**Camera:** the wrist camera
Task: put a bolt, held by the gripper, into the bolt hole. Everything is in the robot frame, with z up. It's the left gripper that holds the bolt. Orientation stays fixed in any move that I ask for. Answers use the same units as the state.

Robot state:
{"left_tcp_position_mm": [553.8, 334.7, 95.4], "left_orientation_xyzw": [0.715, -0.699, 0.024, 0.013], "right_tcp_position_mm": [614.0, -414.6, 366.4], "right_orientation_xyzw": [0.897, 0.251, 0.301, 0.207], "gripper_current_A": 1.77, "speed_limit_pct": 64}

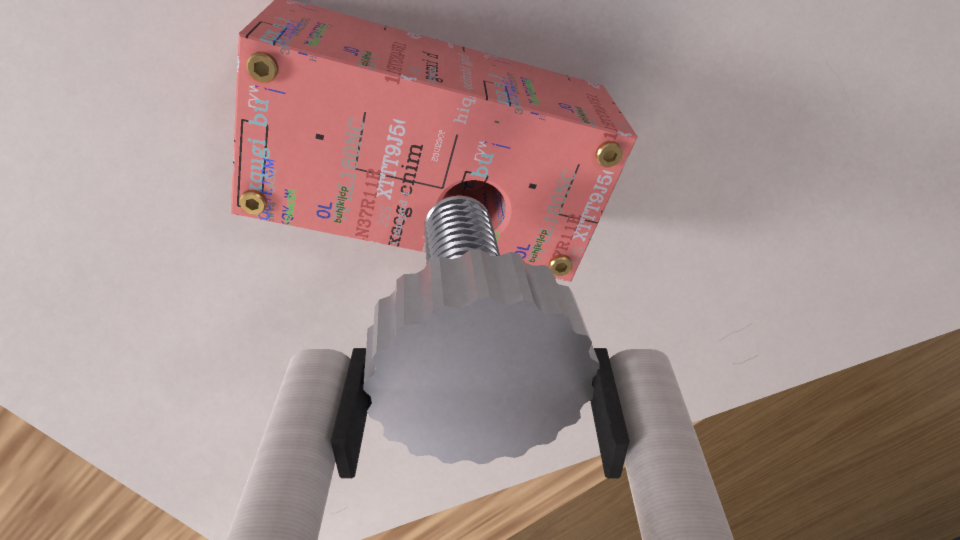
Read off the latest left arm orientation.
[0.715, -0.699, 0.024, 0.013]

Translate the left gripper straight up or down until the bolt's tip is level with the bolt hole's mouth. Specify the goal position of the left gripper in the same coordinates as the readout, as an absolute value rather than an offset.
[553.8, 334.7, 83.0]

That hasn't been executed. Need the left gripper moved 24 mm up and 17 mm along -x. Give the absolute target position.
[536.8, 334.7, 119.4]
